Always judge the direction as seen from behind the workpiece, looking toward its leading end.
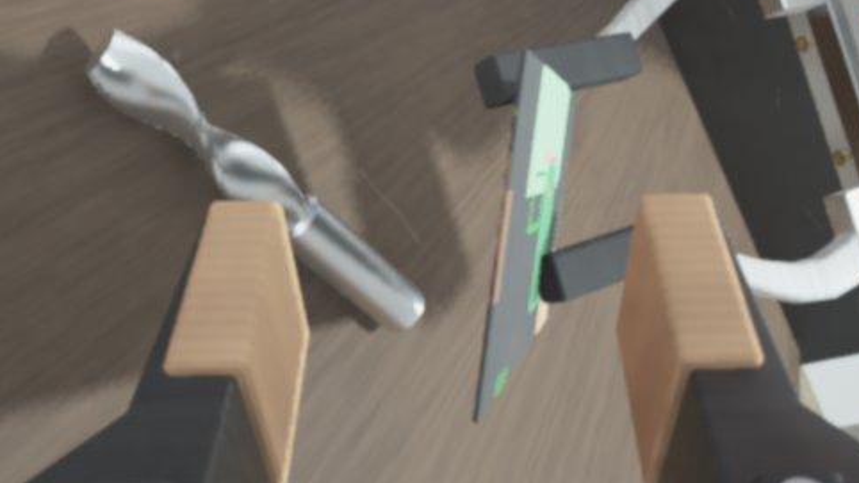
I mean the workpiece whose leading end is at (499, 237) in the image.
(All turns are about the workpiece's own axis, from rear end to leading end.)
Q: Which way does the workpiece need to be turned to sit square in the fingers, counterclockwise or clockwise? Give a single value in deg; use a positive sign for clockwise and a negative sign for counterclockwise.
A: 24.0
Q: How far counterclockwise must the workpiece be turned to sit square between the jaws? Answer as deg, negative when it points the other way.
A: -24.0
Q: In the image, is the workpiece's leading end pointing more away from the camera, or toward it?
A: toward
